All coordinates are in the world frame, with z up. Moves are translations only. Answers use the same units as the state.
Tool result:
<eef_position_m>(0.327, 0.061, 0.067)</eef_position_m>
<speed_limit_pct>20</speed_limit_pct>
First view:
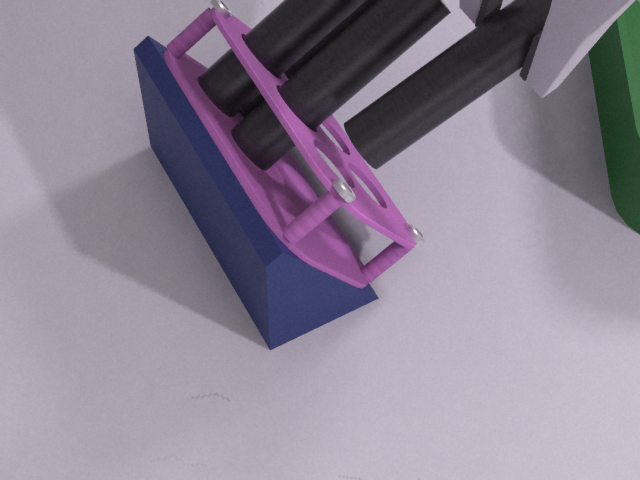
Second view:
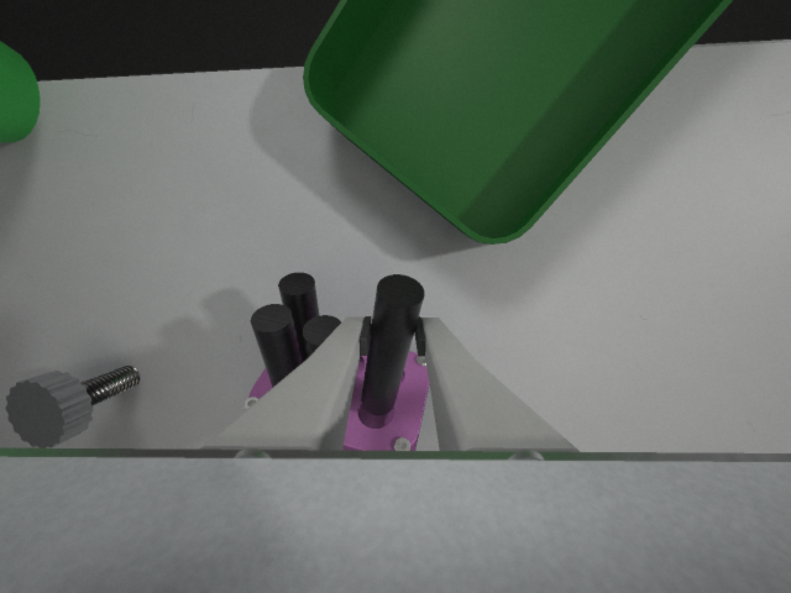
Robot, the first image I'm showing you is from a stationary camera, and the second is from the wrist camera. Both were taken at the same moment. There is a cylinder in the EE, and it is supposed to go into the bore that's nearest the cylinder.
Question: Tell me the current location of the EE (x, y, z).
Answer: (0.327, 0.061, 0.067)

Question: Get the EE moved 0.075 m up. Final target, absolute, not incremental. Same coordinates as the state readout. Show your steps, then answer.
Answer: Now at (0.327, 0.061, 0.067)
Move by (0.000, 0.000, 0.075)
x: 0.327 + 0.000 = 0.327
y: 0.061 + 0.000 = 0.061
z: 0.067 + 0.075 = 0.142
Answer: (0.327, 0.061, 0.142)
